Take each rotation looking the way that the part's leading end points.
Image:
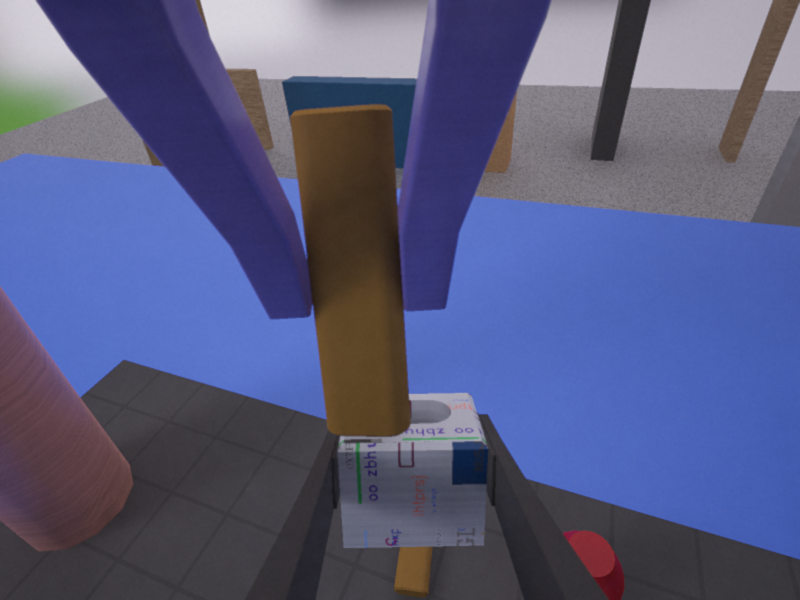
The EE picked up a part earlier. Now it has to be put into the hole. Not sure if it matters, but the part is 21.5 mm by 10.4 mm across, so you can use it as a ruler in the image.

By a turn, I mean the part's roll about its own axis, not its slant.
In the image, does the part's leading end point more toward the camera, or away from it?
Away

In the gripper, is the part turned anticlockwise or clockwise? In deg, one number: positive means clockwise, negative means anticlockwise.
6.8

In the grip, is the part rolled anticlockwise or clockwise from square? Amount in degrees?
6.8 degrees clockwise
